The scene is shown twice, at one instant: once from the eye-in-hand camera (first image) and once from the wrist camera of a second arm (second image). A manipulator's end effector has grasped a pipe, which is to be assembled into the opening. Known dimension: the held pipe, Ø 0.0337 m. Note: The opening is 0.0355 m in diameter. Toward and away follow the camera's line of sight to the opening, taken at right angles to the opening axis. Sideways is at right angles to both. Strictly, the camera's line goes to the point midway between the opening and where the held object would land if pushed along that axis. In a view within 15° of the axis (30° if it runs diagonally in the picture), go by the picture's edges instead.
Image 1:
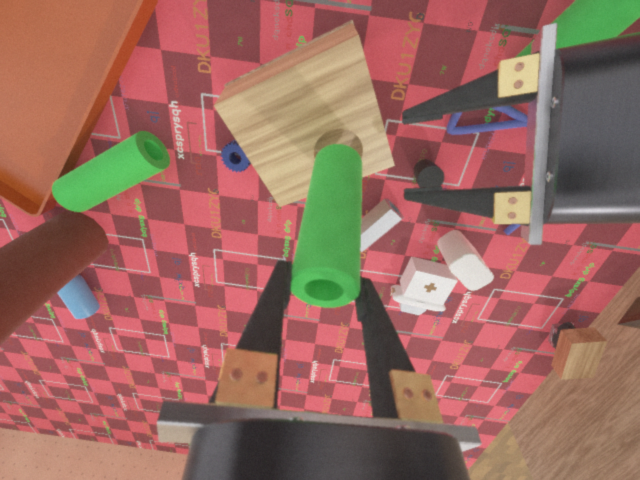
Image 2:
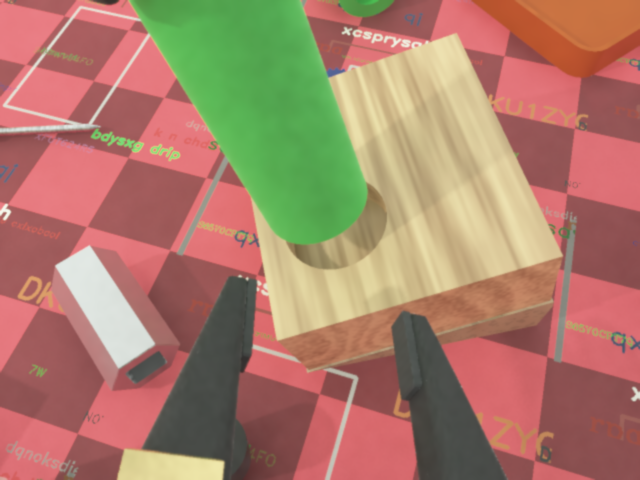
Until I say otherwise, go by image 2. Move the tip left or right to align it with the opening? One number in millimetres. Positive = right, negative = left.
2
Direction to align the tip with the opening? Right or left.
Right
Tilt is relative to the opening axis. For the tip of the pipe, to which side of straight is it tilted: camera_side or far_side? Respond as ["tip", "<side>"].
["tip", "camera_side"]
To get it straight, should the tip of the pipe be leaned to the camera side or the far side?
Lean it 8° to the far side.
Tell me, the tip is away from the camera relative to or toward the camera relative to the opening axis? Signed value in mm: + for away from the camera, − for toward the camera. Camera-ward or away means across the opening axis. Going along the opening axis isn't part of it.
3
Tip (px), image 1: (338, 165)
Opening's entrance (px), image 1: (338, 152)
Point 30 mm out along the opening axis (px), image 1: (341, 175)
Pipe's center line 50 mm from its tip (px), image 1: (332, 214)
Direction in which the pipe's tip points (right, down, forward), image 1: [0.11, -0.74, 0.66]
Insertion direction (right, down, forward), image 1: [-0.02, -0.70, 0.72]
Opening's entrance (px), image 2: (334, 220)
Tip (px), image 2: (315, 200)
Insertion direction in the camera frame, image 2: [0.25, 0.44, 0.86]
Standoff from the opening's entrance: 12 mm
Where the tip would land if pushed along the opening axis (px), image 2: (324, 218)
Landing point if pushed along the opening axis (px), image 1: (337, 156)
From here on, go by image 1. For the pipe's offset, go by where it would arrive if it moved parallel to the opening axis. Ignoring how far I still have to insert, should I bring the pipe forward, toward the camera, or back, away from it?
I should bring it forward.
